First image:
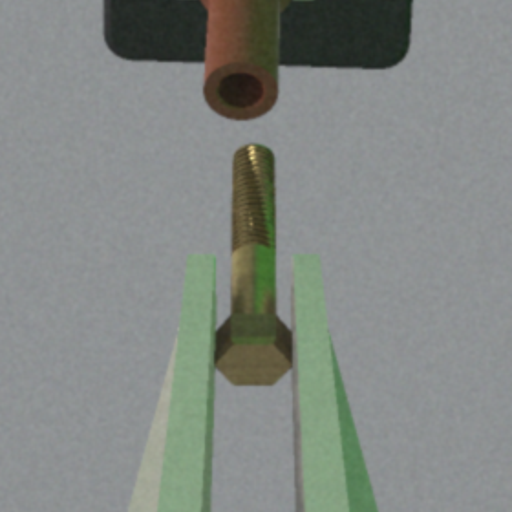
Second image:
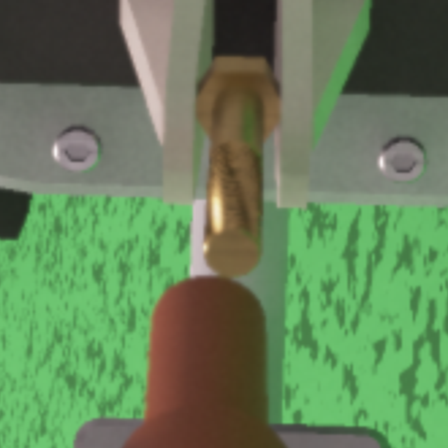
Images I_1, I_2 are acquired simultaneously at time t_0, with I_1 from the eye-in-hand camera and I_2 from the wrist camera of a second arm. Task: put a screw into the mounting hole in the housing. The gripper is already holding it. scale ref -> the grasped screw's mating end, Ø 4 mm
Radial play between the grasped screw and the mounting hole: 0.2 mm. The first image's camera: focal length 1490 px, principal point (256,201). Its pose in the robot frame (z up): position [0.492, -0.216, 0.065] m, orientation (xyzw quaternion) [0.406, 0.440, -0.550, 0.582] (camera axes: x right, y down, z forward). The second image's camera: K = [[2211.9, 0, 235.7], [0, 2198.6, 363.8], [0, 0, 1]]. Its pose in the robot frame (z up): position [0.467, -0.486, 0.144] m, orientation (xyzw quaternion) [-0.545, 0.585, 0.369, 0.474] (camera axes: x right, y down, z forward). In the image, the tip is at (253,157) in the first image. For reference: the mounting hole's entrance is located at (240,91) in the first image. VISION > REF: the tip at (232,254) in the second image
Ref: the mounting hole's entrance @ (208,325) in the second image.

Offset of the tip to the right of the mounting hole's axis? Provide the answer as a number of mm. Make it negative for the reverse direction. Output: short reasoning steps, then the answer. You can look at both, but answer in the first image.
Tip at (253,157), mounting hole at (240,91)
Gap along the axis ≈ 9.3 mm
Pushed straight in, it lands at (255,92)
Its miss has a component of 15.0 px to the right
Scale that way ≈ 10.39 px/mm
Offset = 15.0 / 10.39 = 1.4 mm
Answer: +1.4
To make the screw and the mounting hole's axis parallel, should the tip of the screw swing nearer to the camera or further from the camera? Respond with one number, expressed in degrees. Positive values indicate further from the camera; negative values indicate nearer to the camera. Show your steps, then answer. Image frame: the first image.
Tip at (253,157)
20 mm back along its center line: (253,328)
If it were straight, that would be at (249,320)
The difference has a component of 7.4 px further from the camera
At about 8.1 px/mm, that's 7.4 / 8.1 = 0.9 mm
Its rear end leans asin(0.9 / 20) = 3° that way, so its tip points nearer to the camera
Answer: +3
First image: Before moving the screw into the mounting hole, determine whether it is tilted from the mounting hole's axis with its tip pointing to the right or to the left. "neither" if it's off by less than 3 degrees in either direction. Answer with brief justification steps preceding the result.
Tip at (253,157)
20 mm back along its center line: (253,328)
If it were straight, that would be at (249,320)
The difference has a component of 4.9 px to the right
At about 12.15 px/mm, that's 4.9 / 12.15 = 0.4 mm
Its rear end leans asin(0.4 / 20) = 1° that way, so its tip points to the left
Answer: neither
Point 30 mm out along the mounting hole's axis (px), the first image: (231,325)
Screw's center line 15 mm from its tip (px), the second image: (236,147)
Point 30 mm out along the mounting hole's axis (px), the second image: (213,123)
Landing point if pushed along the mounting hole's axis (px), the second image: (231,324)
